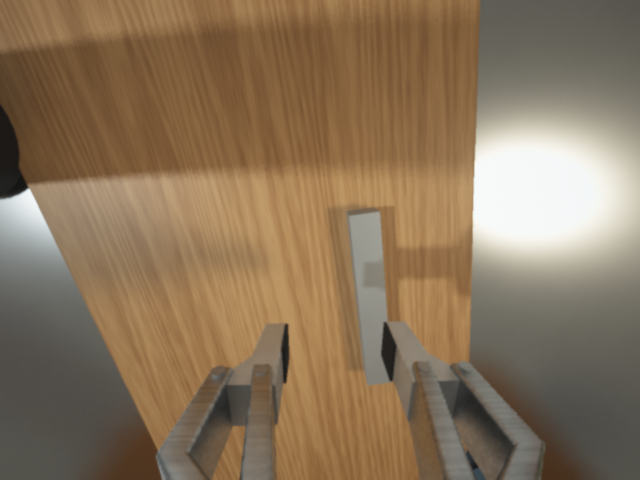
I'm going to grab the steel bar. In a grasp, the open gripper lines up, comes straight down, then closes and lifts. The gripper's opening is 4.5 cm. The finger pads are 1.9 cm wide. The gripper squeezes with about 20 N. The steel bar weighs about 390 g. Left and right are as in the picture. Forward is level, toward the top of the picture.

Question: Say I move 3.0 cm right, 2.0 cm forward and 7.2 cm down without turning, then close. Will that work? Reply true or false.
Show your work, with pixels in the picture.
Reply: Open fingertips: (339, 249) and (400, 248)
Their height above the table: 1.0 cm
Way in: clear.
The fingers overlap it by 0.6 cm from their tips.
Width at the pads: 2.2 cm
Once gripped, the pads press on it head-on.
Weight: about 390 g
Center of mass: (370, 302), 4.7 cm horizontally from the middle of where it's gripped
The pads can hold that.
Answer: true
